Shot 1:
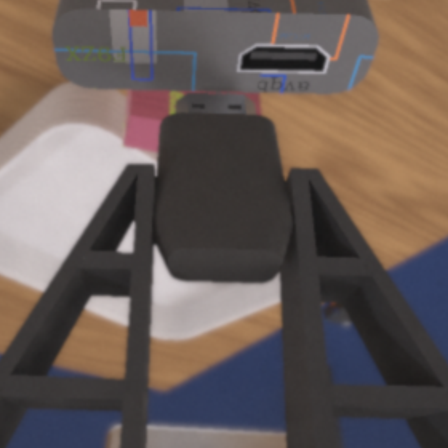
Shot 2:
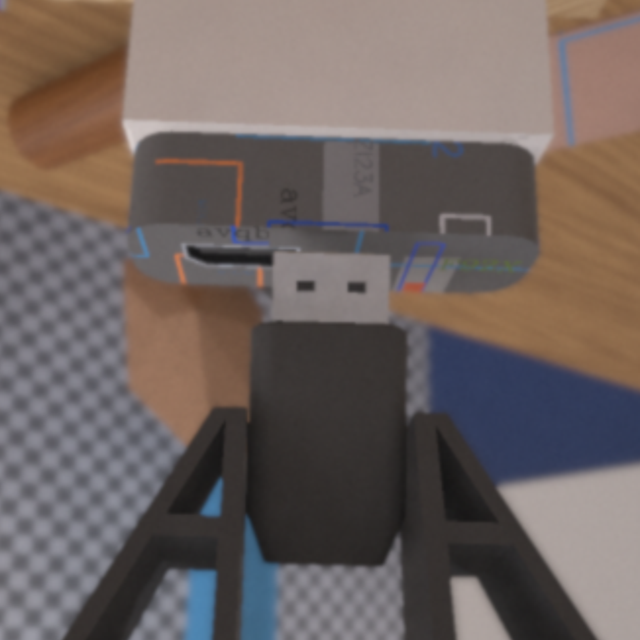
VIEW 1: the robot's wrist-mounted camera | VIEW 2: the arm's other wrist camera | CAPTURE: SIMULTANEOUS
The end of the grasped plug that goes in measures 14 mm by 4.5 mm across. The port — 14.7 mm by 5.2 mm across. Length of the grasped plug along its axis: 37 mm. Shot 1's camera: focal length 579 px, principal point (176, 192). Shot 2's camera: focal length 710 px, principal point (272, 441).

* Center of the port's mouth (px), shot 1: (284, 58)
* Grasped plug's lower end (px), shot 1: (215, 103)
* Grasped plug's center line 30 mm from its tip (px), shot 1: (221, 225)
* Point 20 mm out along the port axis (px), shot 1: (297, 145)
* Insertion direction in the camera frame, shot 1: [0.01, -0.79, 0.62]
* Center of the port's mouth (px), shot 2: (241, 256)
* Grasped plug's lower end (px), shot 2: (330, 257)
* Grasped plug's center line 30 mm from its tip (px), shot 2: (324, 501)
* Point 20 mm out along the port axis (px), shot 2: (234, 398)
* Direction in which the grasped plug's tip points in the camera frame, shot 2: [0.03, -1.00, 0.06]
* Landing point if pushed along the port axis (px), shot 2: (330, 231)
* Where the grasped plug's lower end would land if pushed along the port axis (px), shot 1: (214, 89)
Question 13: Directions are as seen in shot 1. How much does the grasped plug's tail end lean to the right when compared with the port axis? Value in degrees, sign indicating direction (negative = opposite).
1
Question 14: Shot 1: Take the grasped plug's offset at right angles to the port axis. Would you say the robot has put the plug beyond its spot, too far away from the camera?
Yes
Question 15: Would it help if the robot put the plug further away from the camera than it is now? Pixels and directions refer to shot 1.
No
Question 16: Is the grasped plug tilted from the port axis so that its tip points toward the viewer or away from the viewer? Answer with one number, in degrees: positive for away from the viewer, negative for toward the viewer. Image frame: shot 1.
9
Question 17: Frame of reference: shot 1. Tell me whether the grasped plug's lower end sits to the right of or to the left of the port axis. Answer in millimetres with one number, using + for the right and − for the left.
-13
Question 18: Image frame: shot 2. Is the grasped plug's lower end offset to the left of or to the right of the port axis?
Right
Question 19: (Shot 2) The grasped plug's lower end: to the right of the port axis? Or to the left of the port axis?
Right
